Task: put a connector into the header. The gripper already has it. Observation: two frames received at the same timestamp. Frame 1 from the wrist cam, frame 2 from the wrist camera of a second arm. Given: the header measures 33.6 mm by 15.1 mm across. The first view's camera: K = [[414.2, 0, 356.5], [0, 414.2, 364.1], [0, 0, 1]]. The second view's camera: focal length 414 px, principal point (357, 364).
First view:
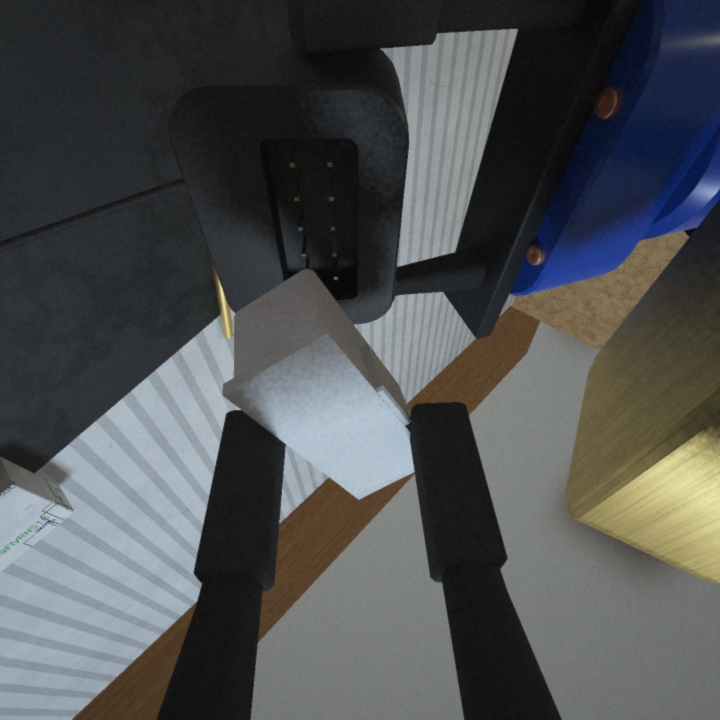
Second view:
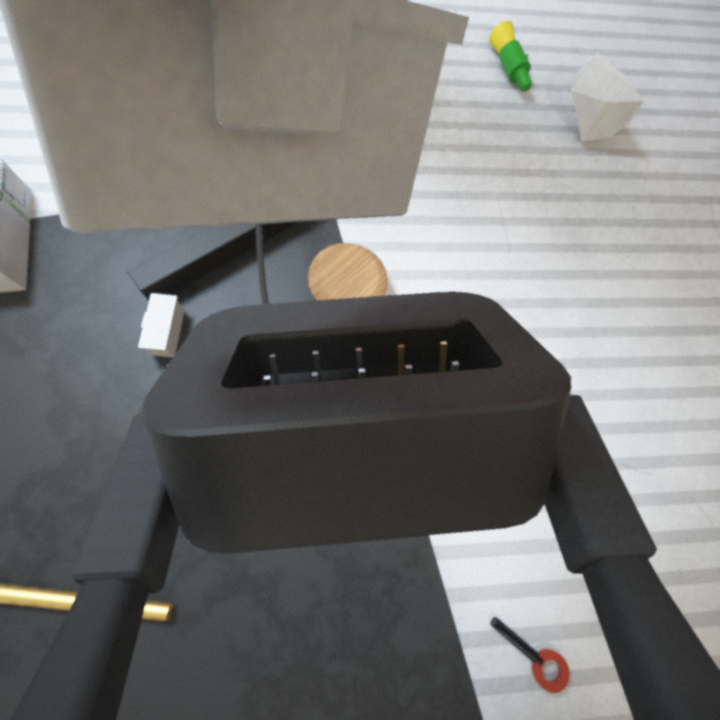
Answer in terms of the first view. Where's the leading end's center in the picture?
(326, 356)
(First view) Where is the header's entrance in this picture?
(316, 233)
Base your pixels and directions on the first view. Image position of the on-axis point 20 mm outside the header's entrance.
(311, 315)
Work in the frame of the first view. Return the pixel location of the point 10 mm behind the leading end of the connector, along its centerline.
(336, 396)
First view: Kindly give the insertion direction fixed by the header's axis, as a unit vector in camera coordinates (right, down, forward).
[-0.02, -0.81, 0.59]
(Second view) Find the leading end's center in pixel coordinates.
(247, 196)
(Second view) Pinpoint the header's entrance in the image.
(359, 349)
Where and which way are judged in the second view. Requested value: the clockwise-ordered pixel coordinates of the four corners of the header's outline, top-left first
(241, 334), (468, 318), (507, 367), (217, 389)
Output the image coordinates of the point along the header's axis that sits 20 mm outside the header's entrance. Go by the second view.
(350, 184)
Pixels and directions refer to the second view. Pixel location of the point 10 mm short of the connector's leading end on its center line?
(246, 82)
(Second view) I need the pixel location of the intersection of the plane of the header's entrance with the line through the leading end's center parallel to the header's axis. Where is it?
(274, 361)
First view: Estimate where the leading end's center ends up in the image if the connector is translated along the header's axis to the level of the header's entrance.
(328, 279)
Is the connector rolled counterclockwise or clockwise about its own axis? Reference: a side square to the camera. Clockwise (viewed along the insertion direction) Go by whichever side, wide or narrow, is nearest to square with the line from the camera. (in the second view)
counterclockwise
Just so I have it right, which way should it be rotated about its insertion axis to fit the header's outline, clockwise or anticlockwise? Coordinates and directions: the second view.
Clockwise
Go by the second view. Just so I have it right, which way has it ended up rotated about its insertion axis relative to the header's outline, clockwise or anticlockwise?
Anticlockwise
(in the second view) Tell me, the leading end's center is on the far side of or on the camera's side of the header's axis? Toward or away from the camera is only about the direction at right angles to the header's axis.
camera's side
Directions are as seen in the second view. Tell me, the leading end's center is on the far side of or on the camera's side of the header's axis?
camera's side
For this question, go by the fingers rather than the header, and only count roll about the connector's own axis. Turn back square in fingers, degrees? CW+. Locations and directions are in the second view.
+29°
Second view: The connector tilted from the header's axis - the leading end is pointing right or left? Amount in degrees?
11° left
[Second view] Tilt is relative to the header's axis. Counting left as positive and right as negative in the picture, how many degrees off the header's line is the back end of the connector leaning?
-11°
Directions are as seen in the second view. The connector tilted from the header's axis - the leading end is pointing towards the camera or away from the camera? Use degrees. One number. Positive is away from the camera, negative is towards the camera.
12
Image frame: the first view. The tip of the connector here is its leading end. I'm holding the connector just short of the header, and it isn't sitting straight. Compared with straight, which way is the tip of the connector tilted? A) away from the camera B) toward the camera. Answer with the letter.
A
